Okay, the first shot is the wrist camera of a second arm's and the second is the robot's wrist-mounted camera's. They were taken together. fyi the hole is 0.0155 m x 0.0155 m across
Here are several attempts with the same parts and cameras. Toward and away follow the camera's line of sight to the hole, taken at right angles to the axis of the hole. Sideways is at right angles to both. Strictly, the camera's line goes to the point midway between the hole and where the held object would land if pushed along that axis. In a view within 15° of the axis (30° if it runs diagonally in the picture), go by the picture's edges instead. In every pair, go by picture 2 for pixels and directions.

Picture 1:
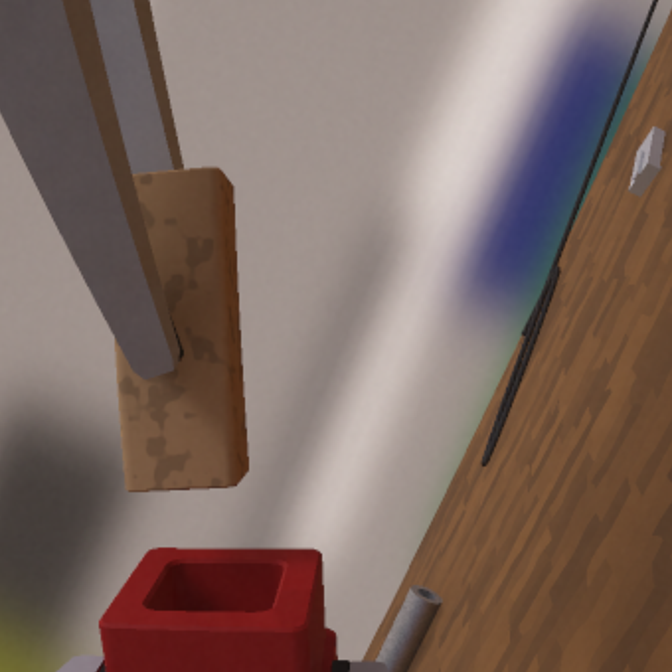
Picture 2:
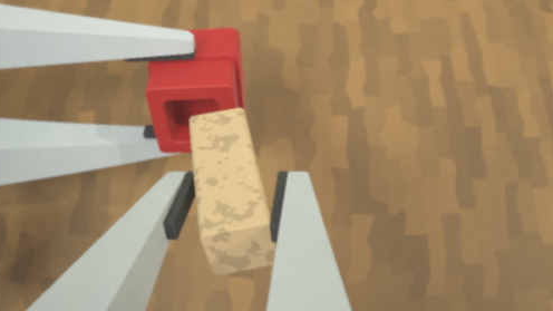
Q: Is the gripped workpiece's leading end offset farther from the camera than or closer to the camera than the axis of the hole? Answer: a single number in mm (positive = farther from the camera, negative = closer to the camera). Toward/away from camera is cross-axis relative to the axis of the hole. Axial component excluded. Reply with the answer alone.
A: -6

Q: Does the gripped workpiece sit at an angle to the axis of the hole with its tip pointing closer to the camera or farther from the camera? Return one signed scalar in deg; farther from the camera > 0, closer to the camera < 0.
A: +4

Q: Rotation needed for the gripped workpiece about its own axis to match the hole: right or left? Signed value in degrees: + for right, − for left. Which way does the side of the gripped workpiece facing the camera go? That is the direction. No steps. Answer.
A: +3

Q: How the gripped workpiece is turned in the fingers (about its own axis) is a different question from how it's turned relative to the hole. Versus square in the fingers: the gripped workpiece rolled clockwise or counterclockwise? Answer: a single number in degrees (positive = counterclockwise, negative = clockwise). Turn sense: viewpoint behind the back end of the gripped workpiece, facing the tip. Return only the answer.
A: 0
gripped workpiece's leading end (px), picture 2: (220, 133)
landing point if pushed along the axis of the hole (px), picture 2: (222, 108)
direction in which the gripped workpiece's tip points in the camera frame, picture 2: [-0.26, -0.47, 0.84]
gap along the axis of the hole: 11 mm

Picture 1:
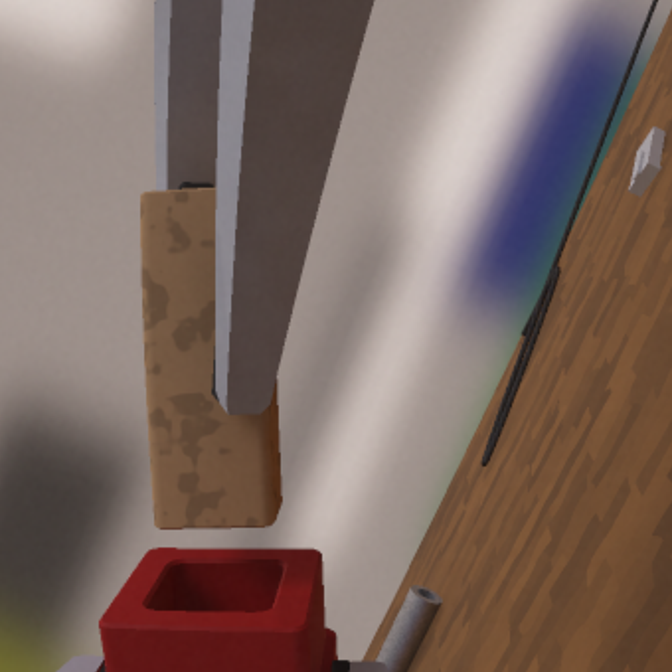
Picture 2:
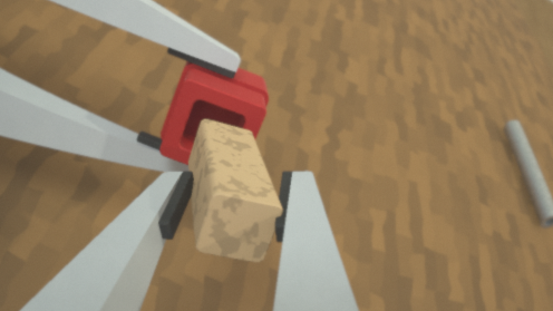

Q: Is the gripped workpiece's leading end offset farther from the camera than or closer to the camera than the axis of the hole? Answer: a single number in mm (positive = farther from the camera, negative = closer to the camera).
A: +1

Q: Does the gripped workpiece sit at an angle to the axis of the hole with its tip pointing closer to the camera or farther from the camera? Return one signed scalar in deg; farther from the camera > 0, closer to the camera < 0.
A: -1

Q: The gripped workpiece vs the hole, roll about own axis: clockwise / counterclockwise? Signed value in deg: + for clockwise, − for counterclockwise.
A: -3

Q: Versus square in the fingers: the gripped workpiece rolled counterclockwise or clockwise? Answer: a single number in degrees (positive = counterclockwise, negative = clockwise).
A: -23
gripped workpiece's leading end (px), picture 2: (220, 148)
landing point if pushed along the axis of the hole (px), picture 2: (220, 137)
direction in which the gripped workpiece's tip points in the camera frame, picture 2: [-0.28, -0.21, 0.94]
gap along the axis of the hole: 8 mm

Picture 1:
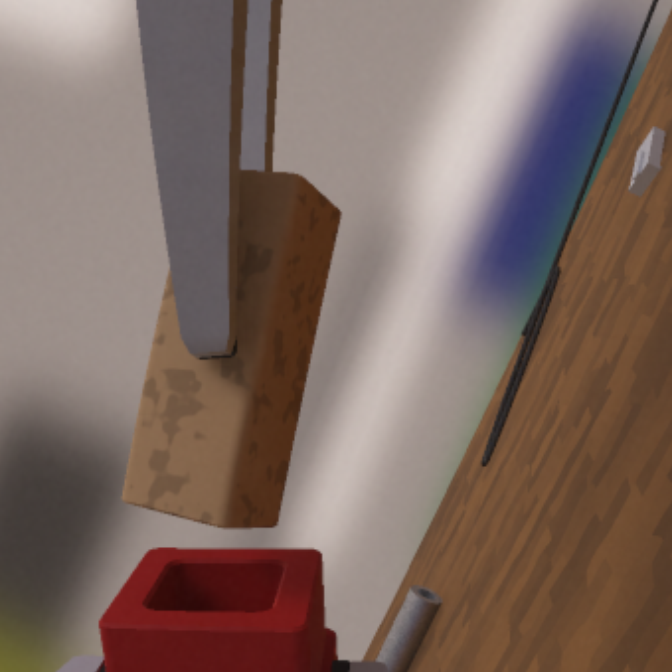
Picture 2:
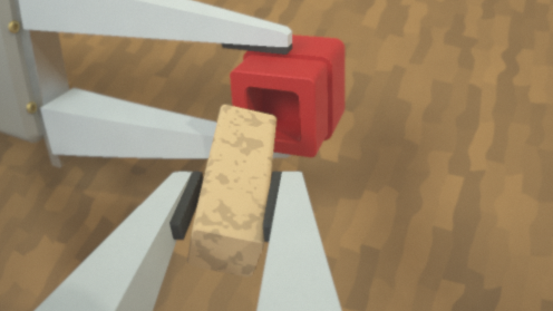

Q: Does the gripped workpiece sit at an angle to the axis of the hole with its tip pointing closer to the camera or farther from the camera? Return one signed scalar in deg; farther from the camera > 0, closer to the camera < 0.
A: 0

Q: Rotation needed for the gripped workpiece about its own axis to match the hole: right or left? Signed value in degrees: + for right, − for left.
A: -18

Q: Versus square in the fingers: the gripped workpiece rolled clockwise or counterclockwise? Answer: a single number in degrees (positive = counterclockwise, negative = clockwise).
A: -18
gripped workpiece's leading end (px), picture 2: (244, 129)
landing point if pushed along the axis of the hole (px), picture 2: (259, 112)
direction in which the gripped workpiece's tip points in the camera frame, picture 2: [-0.01, -0.52, 0.86]
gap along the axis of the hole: 11 mm

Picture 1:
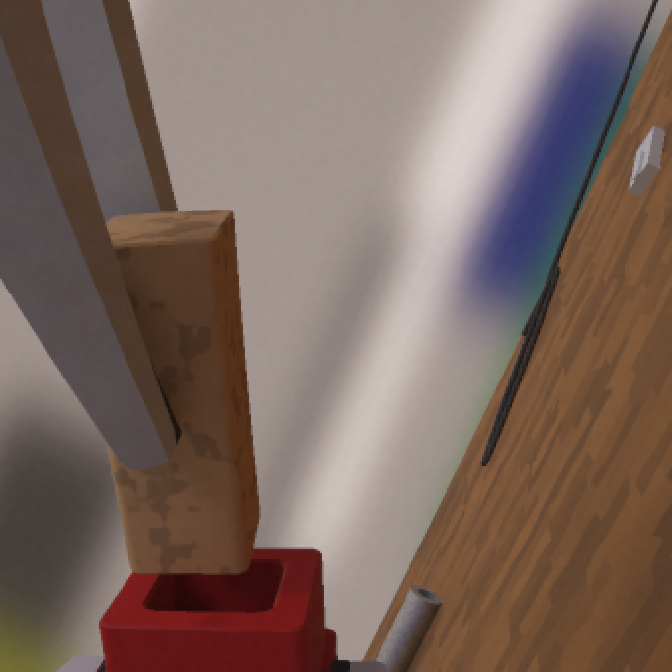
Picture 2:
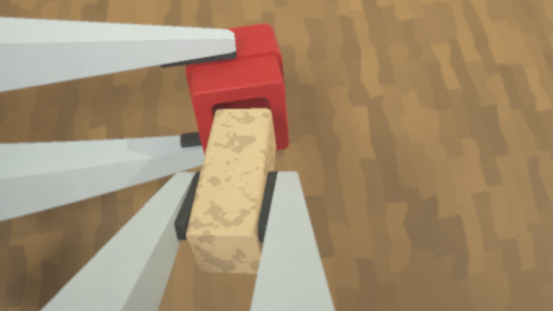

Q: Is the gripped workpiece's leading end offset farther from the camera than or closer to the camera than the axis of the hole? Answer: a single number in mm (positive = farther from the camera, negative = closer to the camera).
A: -2

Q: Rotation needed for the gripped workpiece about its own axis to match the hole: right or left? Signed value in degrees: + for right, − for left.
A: +1

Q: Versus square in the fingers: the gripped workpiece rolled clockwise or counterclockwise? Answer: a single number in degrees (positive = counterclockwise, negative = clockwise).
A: 0
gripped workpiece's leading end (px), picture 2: (246, 129)
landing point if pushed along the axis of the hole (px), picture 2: (244, 117)
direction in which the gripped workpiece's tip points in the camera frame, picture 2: [-0.01, -0.52, 0.86]
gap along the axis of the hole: 5 mm

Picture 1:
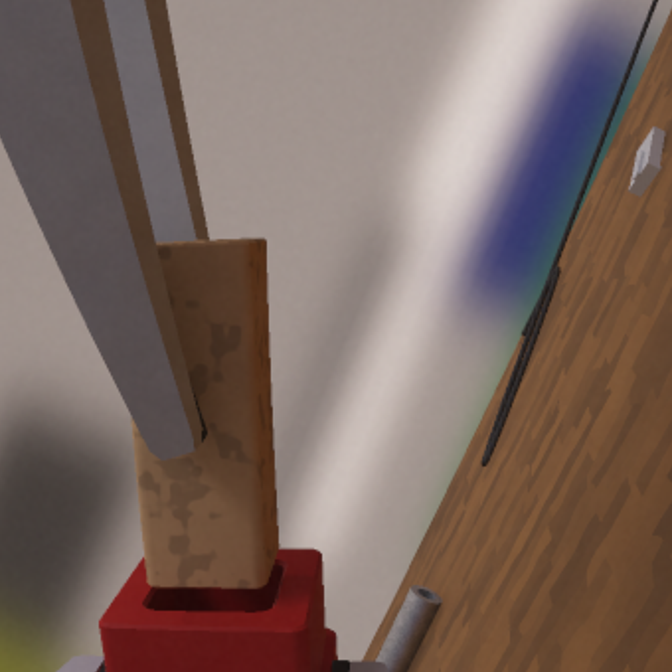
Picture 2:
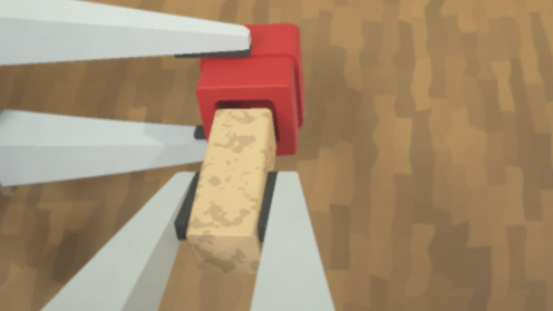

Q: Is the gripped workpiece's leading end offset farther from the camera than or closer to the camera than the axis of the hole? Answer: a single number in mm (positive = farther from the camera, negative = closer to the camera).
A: 0

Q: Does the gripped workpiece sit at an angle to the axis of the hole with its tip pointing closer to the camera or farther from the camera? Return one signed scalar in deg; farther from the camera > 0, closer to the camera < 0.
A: 0

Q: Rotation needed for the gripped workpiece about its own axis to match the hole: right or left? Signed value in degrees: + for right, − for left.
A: 0

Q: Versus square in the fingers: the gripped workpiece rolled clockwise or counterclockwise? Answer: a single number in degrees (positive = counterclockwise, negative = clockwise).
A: 0
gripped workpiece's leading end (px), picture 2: (246, 129)
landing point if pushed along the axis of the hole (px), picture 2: (247, 123)
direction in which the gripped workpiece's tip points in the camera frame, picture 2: [-0.01, -0.52, 0.86]
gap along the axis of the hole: 2 mm

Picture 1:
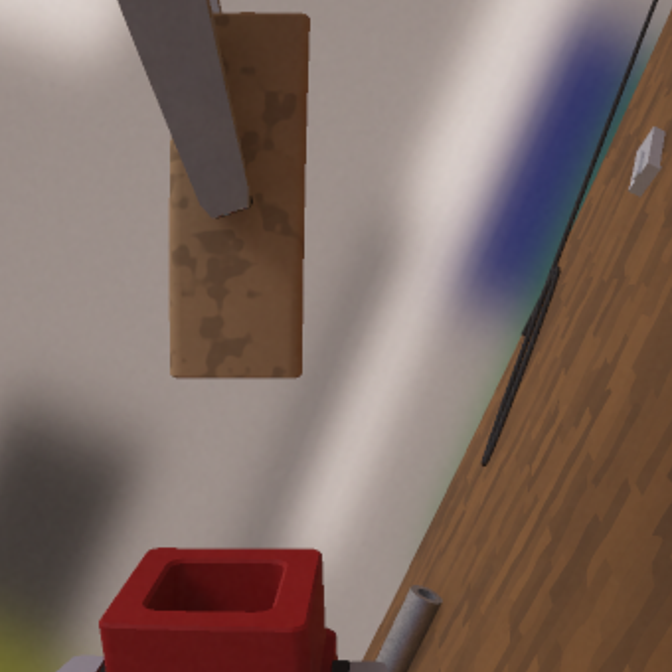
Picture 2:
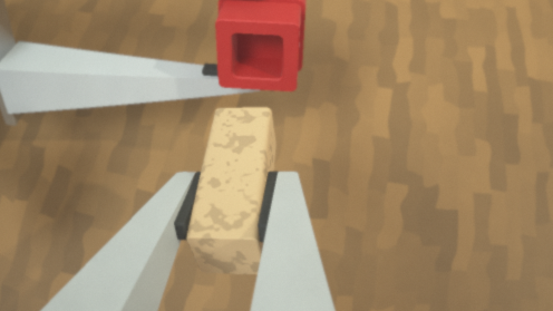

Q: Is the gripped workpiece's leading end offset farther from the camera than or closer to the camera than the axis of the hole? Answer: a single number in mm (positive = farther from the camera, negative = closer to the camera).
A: +4

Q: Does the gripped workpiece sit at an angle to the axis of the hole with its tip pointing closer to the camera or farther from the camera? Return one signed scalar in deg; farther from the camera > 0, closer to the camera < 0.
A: -2

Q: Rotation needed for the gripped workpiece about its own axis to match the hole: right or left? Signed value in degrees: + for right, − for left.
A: +6

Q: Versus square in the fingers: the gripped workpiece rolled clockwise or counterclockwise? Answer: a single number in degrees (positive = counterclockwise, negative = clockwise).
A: 0
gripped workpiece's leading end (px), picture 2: (246, 128)
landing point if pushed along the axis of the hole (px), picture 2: (256, 69)
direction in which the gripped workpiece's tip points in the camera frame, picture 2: [-0.01, -0.55, 0.84]
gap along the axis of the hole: 27 mm
